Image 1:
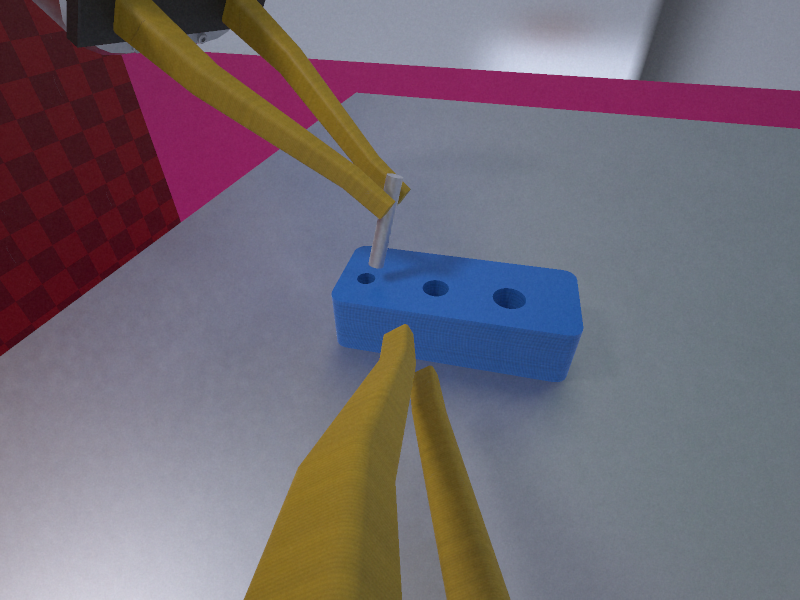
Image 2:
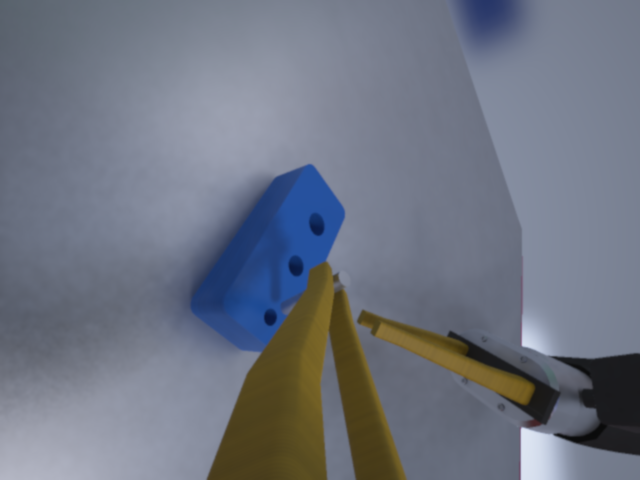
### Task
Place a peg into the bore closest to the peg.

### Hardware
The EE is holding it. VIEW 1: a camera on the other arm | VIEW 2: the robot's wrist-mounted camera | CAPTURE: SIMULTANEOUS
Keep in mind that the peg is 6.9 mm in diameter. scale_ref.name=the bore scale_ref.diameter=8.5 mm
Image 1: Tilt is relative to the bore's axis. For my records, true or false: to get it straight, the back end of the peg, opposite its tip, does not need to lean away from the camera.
True
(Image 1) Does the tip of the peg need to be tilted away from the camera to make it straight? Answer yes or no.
yes
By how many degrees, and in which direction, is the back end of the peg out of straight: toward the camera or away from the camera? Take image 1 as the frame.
11°, away from the camera
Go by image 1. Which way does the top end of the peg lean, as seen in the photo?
Right
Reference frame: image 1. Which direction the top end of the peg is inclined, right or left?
It is inclined to the right.
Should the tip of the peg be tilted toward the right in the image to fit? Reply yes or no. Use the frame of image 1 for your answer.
yes
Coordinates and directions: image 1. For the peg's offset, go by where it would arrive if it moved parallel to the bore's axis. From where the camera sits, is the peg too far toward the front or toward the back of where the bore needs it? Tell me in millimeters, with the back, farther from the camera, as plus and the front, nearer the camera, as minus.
-1.3 mm
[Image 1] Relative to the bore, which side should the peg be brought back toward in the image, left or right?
Left
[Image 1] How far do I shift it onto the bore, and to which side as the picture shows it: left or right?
4.8 mm to the left
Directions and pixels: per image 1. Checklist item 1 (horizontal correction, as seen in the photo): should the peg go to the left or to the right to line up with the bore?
Left
